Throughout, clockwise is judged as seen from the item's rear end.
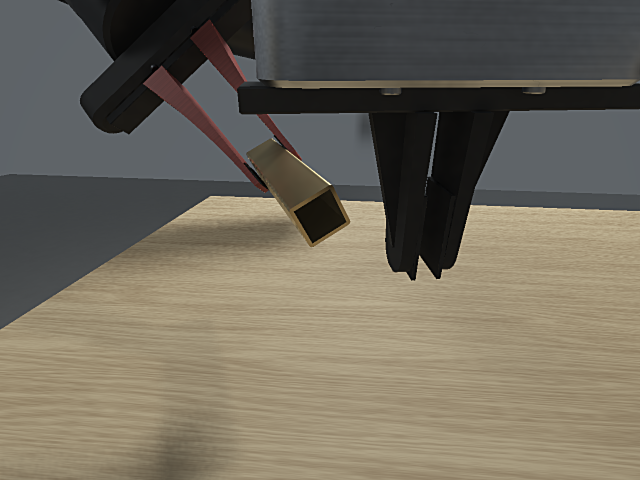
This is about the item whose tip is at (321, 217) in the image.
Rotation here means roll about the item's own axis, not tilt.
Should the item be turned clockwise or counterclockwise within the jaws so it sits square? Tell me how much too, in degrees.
Clockwise, 12 degrees
